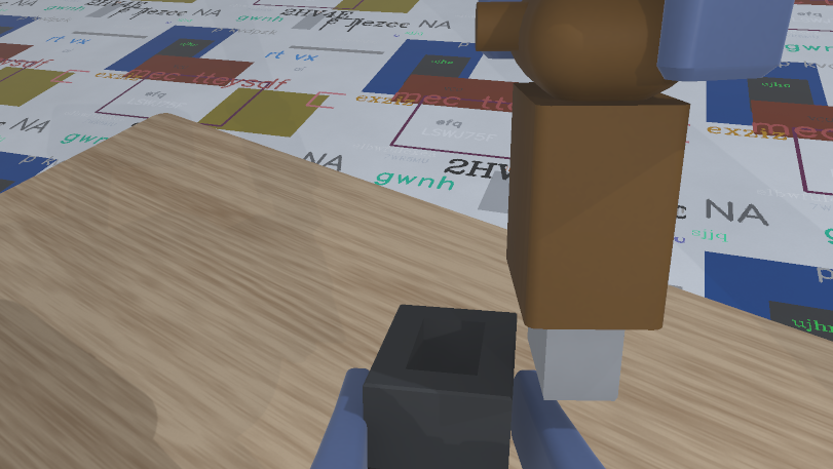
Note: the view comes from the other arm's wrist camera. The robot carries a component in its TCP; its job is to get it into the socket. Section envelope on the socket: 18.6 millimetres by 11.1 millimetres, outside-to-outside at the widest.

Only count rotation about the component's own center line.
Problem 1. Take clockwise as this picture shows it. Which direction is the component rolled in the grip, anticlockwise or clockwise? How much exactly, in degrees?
26 degrees clockwise
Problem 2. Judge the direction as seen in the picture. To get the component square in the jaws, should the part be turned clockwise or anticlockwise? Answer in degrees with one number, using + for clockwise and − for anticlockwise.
-26
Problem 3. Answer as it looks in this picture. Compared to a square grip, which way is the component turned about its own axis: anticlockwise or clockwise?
Clockwise
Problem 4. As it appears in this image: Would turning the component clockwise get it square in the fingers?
No
